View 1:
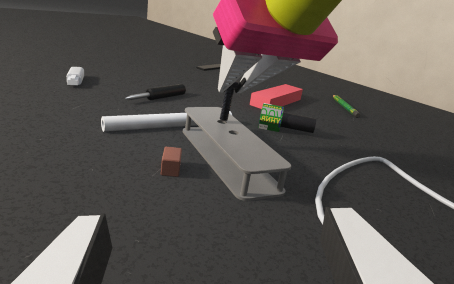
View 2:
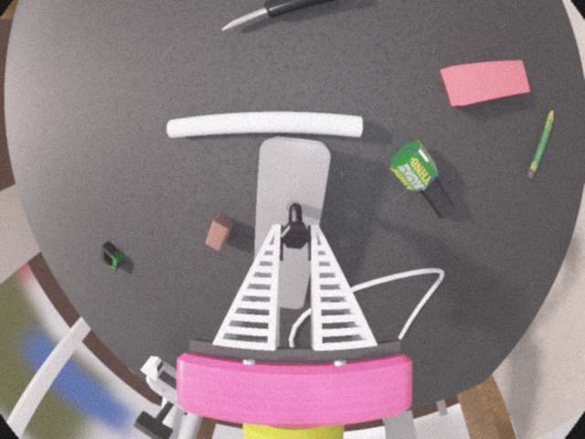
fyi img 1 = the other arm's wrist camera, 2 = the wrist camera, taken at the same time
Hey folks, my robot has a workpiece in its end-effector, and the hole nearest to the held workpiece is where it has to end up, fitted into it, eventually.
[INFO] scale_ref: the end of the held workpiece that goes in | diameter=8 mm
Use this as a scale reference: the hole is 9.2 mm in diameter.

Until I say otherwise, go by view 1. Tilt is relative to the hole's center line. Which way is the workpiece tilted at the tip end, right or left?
Left
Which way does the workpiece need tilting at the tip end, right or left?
Right
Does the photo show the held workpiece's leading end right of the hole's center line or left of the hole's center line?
right
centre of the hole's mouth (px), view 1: (222, 121)
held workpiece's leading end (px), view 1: (223, 119)
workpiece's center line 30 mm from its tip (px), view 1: (230, 88)
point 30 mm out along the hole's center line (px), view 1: (226, 90)
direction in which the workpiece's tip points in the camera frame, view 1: [-0.20, 0.91, 0.37]
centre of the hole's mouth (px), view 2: (293, 206)
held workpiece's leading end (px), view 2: (295, 208)
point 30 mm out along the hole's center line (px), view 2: (289, 227)
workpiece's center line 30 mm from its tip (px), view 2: (295, 230)
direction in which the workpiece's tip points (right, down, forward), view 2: [0.02, -0.41, 0.91]
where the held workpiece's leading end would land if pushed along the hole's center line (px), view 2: (295, 206)
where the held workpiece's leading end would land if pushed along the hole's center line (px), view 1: (223, 121)
